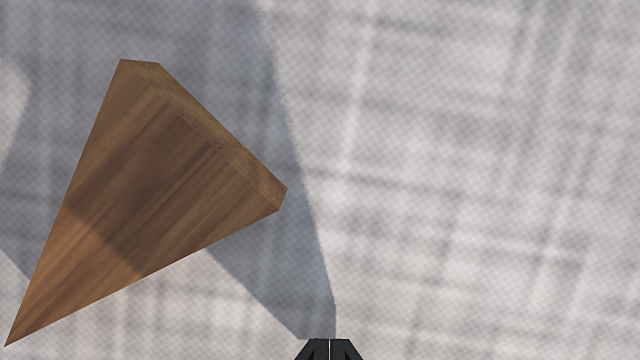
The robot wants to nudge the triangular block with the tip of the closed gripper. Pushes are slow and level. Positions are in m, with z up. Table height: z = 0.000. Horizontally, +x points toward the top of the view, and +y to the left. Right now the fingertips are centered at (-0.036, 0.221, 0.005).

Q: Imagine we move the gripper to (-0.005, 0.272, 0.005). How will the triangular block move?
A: It slides, and turns clockwise by about 30° (seen from above).
